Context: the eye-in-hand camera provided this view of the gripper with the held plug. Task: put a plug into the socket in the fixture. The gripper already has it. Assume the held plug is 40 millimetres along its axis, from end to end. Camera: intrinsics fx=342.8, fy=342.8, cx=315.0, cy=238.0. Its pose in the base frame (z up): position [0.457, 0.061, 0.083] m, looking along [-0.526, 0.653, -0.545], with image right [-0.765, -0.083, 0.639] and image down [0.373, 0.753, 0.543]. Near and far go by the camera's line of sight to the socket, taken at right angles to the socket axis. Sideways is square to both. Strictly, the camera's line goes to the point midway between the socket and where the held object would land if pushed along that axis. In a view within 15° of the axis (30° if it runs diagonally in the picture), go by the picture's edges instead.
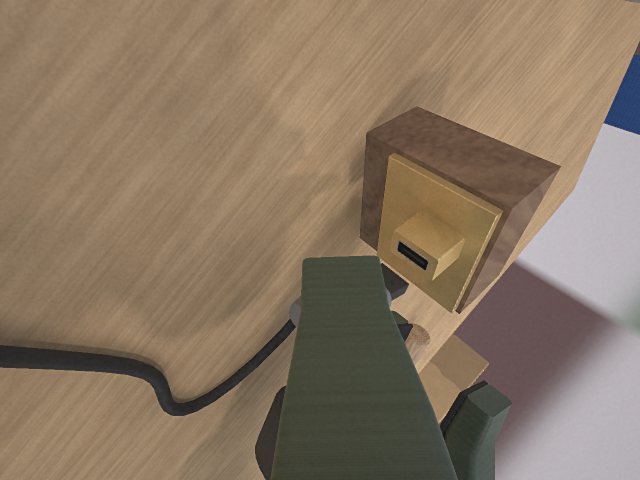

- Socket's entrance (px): [412, 255]
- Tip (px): [393, 277]
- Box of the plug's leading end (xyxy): [378, 262, 409, 293]
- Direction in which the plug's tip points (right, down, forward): [0.74, -0.24, 0.63]
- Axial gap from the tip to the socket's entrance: 11.0 mm
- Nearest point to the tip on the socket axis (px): [390, 272]
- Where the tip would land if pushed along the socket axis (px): [414, 260]

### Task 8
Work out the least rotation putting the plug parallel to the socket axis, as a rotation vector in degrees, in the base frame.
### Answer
[0, 0, 20]

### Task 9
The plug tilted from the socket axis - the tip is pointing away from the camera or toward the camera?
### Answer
Away

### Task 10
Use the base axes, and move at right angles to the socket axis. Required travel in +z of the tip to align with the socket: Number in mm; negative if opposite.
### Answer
-1.4

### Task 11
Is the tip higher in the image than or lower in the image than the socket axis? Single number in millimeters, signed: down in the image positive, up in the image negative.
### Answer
+1.9

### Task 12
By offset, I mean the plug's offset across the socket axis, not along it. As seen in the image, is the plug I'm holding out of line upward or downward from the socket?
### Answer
downward

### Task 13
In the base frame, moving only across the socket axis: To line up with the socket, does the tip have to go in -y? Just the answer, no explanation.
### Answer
Yes

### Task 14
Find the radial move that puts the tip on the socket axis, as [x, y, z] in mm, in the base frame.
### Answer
[0.3, -1.6, -1.4]

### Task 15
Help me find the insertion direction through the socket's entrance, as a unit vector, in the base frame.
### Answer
[-0.98, -0.17, 0.00]
